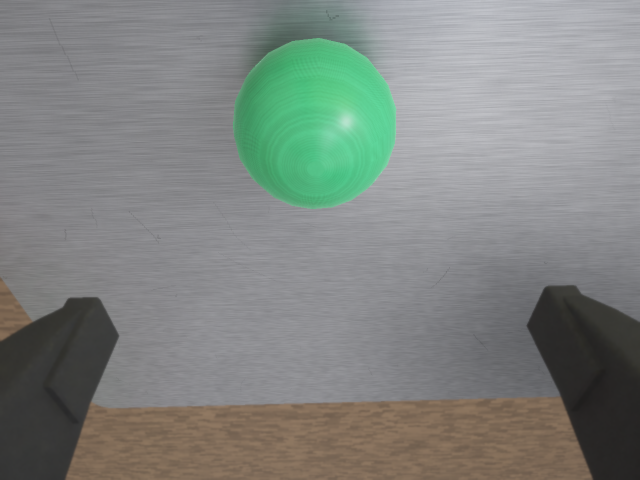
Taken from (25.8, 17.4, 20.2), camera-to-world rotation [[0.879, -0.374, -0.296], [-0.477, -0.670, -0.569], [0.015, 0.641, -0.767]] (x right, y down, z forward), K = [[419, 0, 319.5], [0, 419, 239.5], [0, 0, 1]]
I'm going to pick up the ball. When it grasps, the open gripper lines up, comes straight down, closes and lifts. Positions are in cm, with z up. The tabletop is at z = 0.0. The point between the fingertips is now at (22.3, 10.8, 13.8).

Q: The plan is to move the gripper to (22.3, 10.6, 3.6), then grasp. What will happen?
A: It's held firmly, and lifts cleanly.
